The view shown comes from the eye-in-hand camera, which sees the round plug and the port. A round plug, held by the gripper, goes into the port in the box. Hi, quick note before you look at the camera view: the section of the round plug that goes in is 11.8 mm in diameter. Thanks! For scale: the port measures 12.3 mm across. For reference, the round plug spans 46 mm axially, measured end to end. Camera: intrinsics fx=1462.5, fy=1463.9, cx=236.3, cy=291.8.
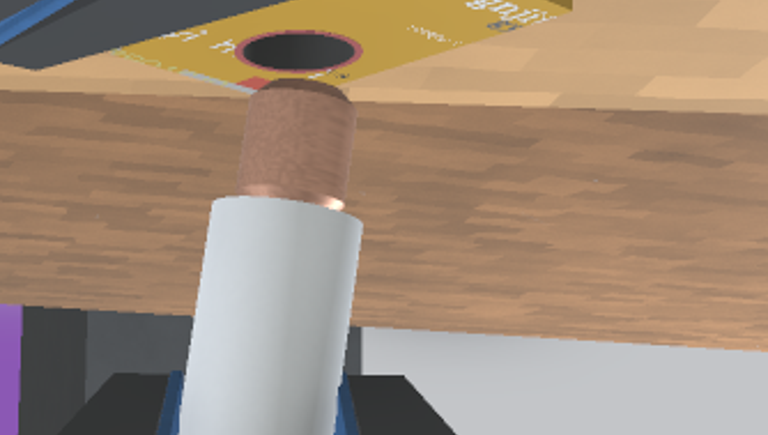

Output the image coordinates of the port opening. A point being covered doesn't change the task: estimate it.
[298, 52]
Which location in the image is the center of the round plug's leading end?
[305, 89]
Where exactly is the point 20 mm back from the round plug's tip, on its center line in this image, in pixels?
[279, 269]
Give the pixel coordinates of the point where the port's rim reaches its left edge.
[242, 52]
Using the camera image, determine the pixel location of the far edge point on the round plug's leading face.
[305, 100]
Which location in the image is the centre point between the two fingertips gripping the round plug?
[258, 422]
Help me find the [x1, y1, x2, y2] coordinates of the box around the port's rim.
[242, 32, 354, 70]
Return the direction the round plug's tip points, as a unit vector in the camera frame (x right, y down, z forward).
[0.15, -0.98, 0.14]
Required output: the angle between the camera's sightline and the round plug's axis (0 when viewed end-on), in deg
74
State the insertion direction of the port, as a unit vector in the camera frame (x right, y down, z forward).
[0.01, -0.99, 0.17]
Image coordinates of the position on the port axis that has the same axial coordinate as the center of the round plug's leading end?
[298, 89]
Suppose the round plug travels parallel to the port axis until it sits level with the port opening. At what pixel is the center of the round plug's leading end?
[305, 53]
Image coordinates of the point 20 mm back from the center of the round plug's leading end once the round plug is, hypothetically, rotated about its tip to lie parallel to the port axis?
[305, 270]
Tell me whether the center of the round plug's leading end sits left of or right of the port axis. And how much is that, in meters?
0.0008 m right
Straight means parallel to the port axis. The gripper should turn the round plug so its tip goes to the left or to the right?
So the tip goes to the left.
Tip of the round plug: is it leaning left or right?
Right.
